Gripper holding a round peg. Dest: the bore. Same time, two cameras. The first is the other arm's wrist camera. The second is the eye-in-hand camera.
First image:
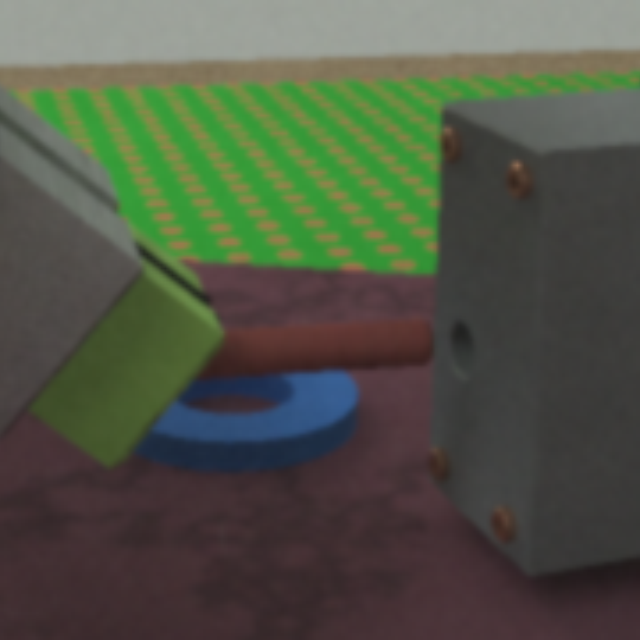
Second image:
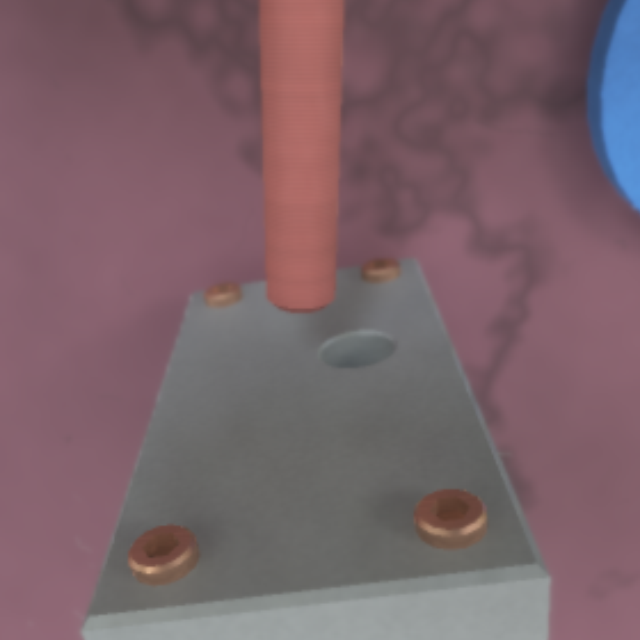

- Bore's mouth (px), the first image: (461, 350)
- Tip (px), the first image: (429, 341)
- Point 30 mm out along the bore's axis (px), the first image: (273, 373)
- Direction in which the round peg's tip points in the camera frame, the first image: [0.98, -0.03, 0.19]
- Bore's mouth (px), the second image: (357, 348)
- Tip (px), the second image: (300, 302)
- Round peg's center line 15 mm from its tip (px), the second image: (301, 142)
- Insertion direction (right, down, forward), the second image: [0.16, 0.83, 0.54]
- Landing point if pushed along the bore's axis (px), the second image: (312, 372)
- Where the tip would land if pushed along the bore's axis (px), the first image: (477, 335)
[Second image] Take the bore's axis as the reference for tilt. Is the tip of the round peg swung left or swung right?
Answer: It's swung left.
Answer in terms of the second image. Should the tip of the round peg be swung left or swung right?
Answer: It should be swung right.
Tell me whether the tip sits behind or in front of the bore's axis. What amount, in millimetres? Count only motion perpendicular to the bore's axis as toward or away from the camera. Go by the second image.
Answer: In front, 3.9 mm
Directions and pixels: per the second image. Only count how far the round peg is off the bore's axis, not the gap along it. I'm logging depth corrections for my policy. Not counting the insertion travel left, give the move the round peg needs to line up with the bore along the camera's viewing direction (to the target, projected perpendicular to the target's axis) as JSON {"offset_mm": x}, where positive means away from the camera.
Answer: {"offset_mm": 3.9}
